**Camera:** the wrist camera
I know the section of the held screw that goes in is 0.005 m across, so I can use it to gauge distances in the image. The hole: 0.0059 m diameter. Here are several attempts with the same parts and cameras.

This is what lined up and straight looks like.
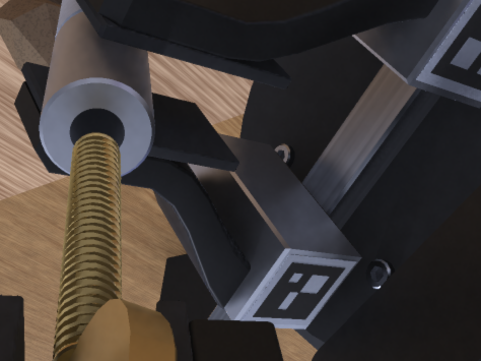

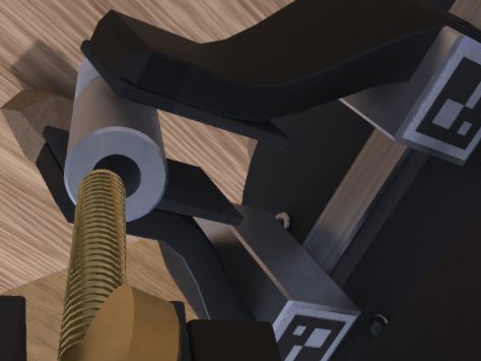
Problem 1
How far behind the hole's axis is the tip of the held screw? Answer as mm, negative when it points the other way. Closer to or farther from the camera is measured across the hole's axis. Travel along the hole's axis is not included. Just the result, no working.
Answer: -2.8
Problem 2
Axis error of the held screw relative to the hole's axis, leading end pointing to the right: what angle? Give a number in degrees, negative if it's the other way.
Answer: 1
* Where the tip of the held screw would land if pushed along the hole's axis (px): [102, 155]
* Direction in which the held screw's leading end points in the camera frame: [-0.02, -0.41, 0.91]

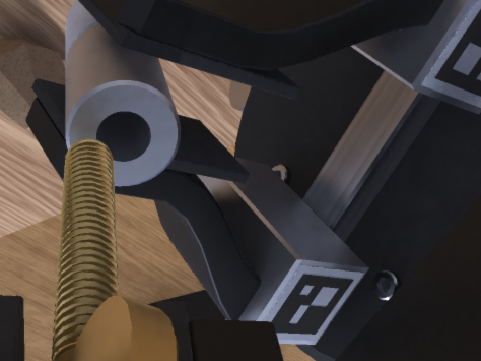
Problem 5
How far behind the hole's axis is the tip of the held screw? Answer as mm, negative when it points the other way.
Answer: 0.3
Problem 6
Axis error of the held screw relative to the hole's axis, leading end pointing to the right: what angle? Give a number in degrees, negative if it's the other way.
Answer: 2
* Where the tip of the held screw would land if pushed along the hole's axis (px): [88, 143]
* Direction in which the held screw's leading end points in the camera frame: [-0.05, -0.52, 0.86]

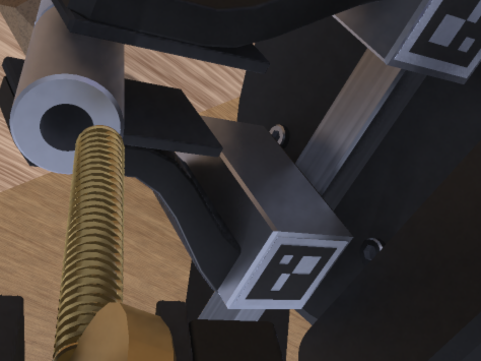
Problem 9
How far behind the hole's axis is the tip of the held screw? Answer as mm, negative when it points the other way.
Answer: -1.6
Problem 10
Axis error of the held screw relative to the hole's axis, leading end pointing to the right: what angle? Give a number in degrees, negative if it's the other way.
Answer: 0
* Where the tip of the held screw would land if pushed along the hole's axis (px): [101, 118]
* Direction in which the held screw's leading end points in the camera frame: [-0.01, -0.56, 0.83]

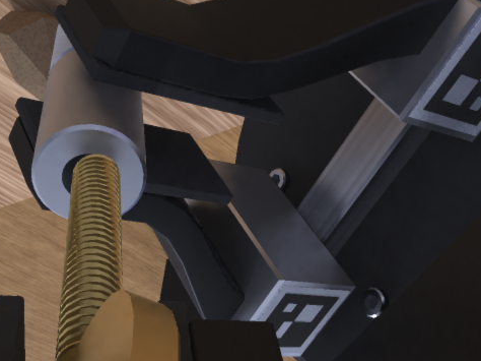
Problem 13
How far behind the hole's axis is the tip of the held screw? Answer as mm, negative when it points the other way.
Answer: -1.7
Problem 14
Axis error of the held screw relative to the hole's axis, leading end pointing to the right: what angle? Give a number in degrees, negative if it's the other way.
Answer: 0
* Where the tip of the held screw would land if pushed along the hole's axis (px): [97, 164]
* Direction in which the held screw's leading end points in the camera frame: [-0.03, -0.47, 0.88]

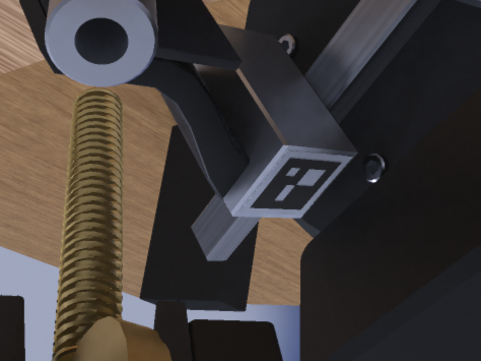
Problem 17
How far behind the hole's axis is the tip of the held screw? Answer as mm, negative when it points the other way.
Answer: 0.0
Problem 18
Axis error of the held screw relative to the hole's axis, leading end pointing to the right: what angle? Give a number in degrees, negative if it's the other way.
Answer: 0
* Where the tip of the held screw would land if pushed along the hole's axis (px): [100, 41]
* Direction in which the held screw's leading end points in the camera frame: [-0.02, -0.68, 0.74]
